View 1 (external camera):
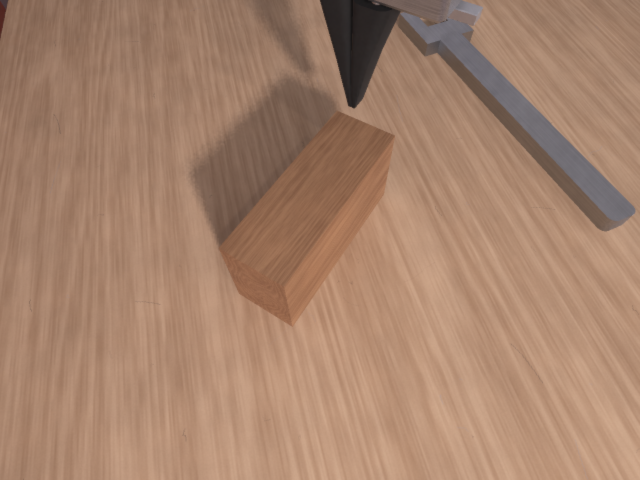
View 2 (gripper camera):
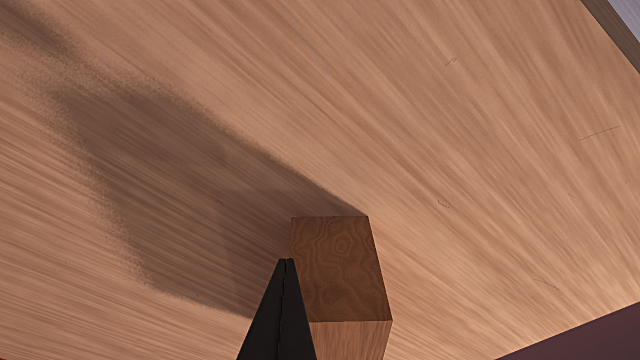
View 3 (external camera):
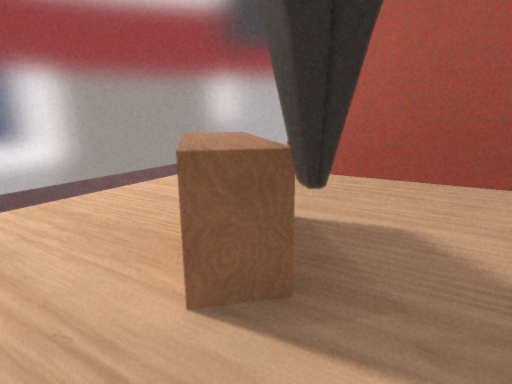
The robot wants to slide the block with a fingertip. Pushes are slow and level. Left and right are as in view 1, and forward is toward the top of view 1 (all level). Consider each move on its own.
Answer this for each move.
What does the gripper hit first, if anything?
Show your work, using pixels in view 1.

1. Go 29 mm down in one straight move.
Path of the gripper's tip: (355, 103) to (353, 132)
Height above the table: 54 mm to 25 mm
Nothing is in the way.
Answer: Nothing

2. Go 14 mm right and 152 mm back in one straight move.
Path of the gripper's tip: (355, 103) to (392, 300)
Height above the table: 54 mm to 54 mm
After 19 mm, a finger hits the block at (350, 116).
Answer: The block

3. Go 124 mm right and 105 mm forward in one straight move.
Path of the gripper's tip: (355, 103) to (496, 14)
Height above the table: 54 mm to 54 mm
Nothing is in the way.
Answer: Nothing

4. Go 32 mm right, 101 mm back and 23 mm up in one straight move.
Path of the gripper's tip: (355, 103) to (424, 197)
Height above the table: 54 mm to 77 mm
After 25 mm, a finger hits the block at (362, 121).
Answer: The block

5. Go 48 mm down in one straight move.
Path of the gripper's tip: (355, 103) to (352, 149)
Height above the table: 54 mm to 6 mm
Nothing is in the way.
Answer: Nothing
